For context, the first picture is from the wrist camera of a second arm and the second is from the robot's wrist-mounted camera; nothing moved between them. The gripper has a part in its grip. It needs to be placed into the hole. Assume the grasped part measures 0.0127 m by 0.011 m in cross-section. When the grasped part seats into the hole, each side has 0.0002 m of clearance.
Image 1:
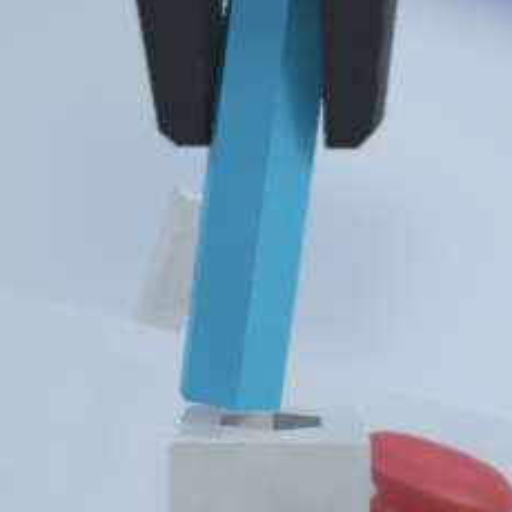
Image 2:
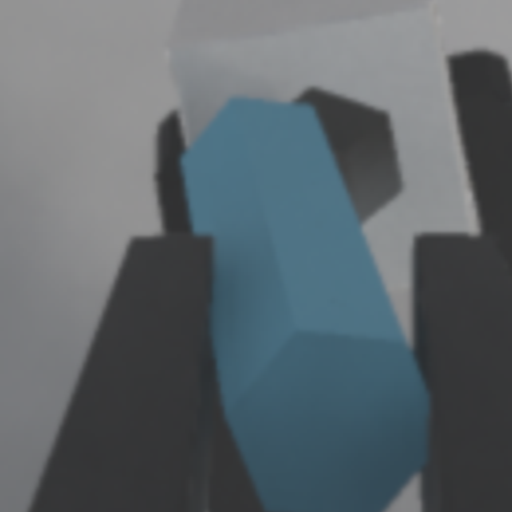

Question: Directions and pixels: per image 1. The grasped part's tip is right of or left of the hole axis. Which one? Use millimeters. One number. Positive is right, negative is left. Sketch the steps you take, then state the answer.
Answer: Tip at (228, 400), hole at (271, 421)
Gap along the axis ≈ 2.1 mm
Pushed straight in, it lands at (228, 418)
Its miss has a component of 42.5 px left
Scale that way ≈ 8.75 px/mm
Offset = 42.5 / 8.75 = 4.9 mm
=> -4.9
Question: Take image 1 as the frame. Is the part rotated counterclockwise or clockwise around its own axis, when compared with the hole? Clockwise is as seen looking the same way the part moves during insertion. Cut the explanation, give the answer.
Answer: counterclockwise
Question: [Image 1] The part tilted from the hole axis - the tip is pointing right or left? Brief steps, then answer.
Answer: Tip at (228, 400)
30 mm back along its center line: (262, 134)
If it were straight, that would be at (230, 132)
The difference has a component of 32.8 px right
At about 9.05 px/mm, that's 32.8 / 9.05 = 3.6 mm
Its tail end leans asin(3.6 / 30) = 7° that way, so its tip points left
=> left
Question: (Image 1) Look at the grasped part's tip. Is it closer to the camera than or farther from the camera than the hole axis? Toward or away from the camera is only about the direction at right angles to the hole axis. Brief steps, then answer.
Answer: Image 1: tip at (228, 400), hole at (271, 421)
Image 2: tip at (261, 167), hole at (326, 164)
Let g be the gap along the axis, d the offset away from image 1's camera, and s the offset to the right in image 1
s ≈ -4.9 mm
In image 1 it looks 2.3 mm out along the axis: 0.99 g + 0.17 d = 2.3
In image 2 it looks 0.5 mm out along the axis: 0.3 g - 0.92 d - 0.24 s = 0.5
Solving: g = 2.1 mm, d = 1.4 mm
=> farther
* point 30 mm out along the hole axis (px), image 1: (274, 151)
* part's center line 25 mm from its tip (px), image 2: (291, 272)
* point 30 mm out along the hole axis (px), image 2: (321, 299)
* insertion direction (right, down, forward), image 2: [0.00, -0.23, 0.97]
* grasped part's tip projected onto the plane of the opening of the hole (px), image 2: (262, 159)
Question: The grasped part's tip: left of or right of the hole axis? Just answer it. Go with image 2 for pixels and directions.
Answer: left
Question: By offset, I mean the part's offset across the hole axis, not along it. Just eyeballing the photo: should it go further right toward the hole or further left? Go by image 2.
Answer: It should go further right.
